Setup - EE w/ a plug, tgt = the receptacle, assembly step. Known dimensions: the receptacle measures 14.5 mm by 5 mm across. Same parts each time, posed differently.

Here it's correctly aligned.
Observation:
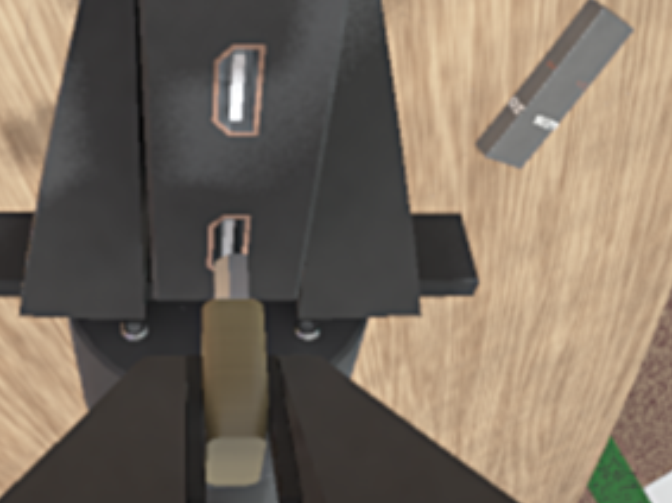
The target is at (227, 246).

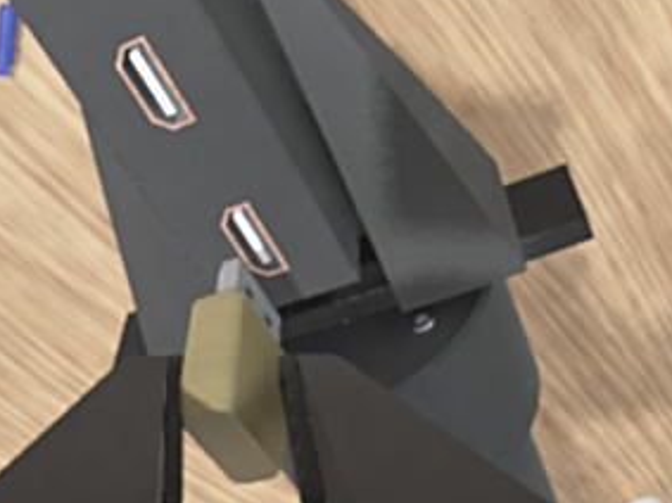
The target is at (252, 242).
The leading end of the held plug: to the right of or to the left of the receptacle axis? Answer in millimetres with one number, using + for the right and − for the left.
0.0

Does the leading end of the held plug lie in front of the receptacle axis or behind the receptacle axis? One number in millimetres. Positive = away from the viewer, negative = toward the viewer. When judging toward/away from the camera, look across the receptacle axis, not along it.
-0.1

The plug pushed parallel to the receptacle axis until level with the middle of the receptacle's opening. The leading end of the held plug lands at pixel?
(252, 241)

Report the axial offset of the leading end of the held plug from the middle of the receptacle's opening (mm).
11.9 mm

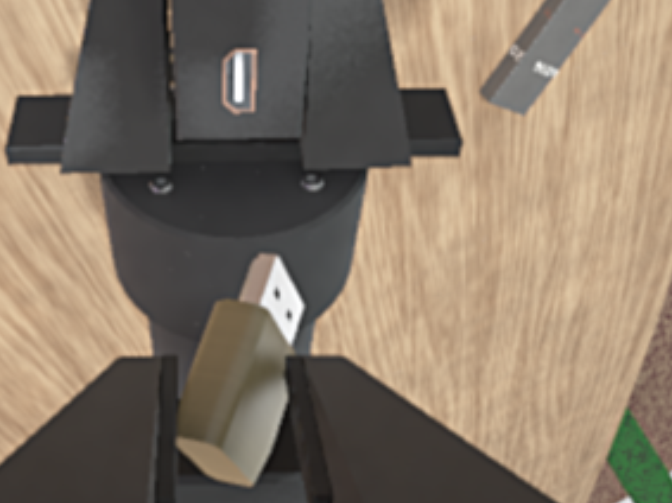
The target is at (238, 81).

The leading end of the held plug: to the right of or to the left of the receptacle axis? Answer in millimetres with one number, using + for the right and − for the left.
4.1

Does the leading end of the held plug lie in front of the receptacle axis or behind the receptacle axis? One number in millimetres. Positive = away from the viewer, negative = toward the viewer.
-1.2

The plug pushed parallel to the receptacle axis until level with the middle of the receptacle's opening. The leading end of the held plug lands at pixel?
(260, 75)

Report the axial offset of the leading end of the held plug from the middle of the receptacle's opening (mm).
45.6 mm

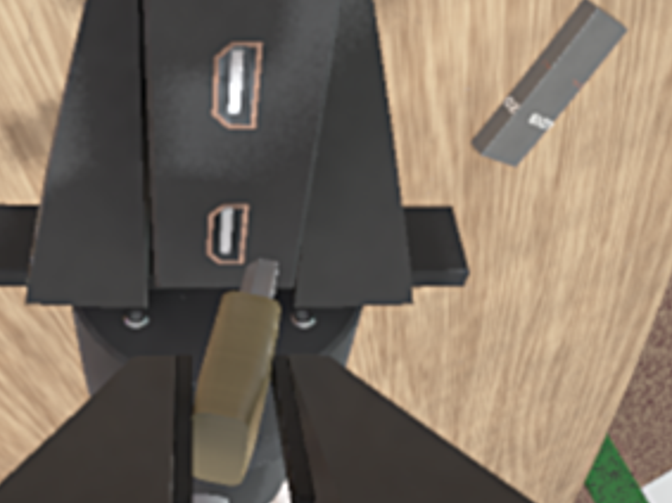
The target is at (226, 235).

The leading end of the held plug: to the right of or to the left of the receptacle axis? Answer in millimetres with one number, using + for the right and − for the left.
4.7

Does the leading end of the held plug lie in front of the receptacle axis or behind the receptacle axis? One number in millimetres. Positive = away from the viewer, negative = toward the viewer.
-1.3

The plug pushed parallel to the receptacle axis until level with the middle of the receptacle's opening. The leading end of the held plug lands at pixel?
(255, 229)

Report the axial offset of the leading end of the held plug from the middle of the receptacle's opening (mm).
11.9 mm

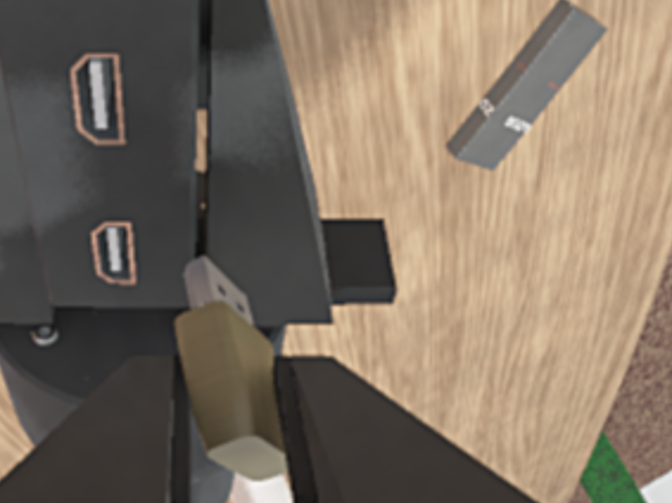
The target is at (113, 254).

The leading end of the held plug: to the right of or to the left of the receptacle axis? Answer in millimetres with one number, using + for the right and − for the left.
15.2

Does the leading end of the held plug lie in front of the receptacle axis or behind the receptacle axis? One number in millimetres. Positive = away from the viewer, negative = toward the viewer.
-1.0

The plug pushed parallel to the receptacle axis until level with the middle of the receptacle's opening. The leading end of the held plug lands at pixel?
(211, 253)

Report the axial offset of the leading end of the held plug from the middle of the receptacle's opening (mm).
5.4 mm
